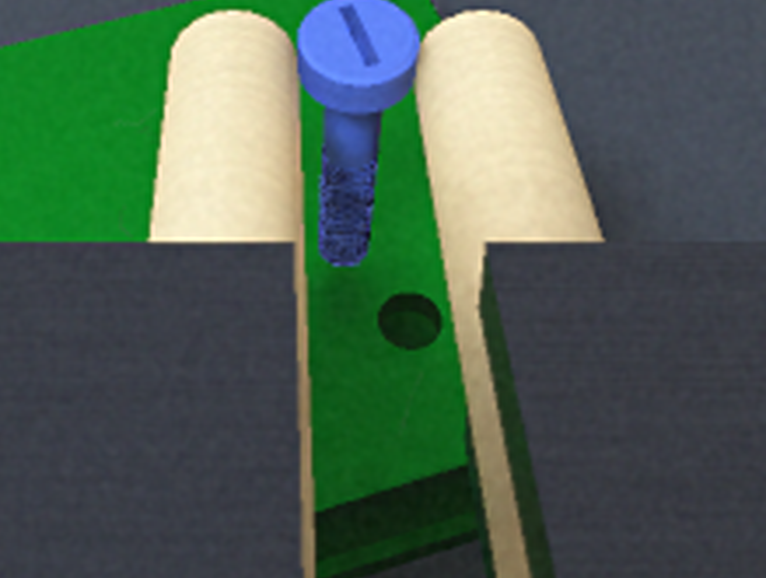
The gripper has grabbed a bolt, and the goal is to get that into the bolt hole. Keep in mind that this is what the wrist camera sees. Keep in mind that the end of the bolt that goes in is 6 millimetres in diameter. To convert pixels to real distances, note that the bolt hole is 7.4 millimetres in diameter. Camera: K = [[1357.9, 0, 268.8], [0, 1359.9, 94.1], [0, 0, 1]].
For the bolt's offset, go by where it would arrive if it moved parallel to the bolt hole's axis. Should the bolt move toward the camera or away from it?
toward
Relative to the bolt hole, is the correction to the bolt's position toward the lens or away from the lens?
Toward the lens
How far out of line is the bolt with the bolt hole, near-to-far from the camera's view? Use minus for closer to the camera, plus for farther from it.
+5.8 mm
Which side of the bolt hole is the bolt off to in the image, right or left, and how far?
Left, 8.3 mm
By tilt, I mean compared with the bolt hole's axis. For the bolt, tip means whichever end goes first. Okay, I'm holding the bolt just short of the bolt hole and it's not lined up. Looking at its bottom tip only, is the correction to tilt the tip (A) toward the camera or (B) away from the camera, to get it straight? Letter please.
B
